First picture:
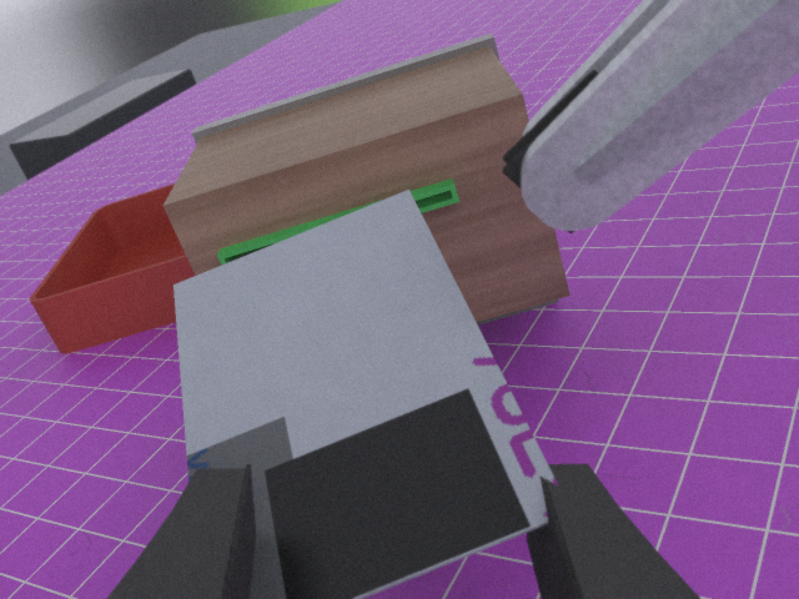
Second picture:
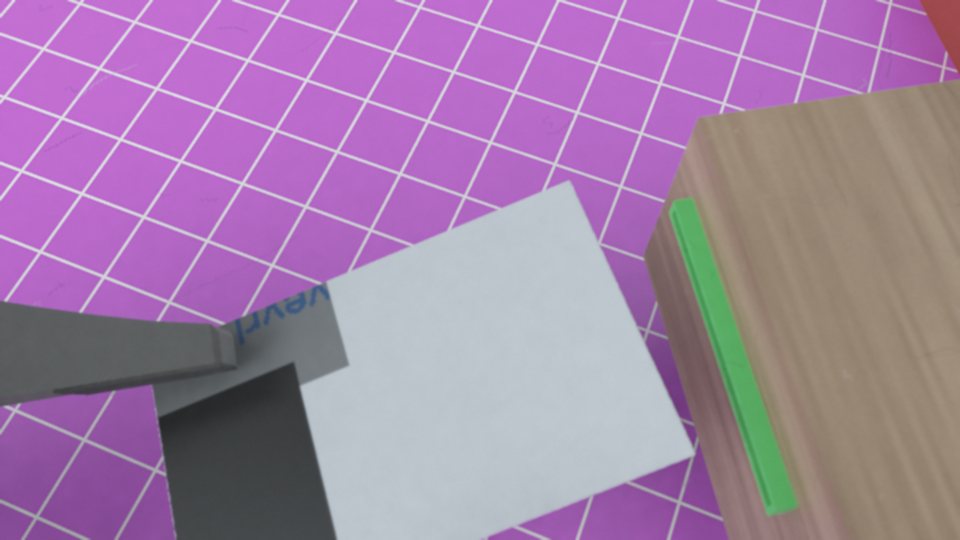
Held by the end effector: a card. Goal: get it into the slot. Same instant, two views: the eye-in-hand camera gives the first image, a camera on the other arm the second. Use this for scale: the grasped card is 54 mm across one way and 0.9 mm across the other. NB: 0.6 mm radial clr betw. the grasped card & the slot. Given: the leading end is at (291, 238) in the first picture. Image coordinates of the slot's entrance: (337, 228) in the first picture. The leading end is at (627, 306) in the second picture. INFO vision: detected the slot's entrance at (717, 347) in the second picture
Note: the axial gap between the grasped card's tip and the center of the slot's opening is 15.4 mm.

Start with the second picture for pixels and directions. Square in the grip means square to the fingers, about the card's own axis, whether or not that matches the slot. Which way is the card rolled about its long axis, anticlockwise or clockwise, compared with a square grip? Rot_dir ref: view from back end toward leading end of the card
Anticlockwise
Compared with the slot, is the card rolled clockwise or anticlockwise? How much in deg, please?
2° anticlockwise
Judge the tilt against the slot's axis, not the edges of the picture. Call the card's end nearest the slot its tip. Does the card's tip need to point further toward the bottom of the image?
Yes
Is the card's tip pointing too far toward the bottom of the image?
No
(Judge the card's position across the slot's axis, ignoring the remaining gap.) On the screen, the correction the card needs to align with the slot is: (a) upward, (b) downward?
(b) downward
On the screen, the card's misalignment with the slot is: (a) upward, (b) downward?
(a) upward
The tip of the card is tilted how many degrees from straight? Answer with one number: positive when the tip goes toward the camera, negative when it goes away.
+10°
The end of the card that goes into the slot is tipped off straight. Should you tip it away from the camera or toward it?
away
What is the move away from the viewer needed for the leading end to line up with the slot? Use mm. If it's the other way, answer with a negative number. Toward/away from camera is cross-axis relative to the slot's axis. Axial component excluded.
4.0
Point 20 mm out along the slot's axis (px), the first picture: (335, 265)
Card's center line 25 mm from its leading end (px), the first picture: (311, 310)
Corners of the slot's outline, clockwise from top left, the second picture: (674, 210), (771, 502), (767, 505), (672, 216)
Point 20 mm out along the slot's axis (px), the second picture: (606, 366)
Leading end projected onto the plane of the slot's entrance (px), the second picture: (715, 291)
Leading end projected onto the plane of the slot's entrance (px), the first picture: (296, 211)
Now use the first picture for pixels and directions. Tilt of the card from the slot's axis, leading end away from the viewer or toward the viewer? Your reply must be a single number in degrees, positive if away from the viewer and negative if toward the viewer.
-9
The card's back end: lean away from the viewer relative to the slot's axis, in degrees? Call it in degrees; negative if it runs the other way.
9
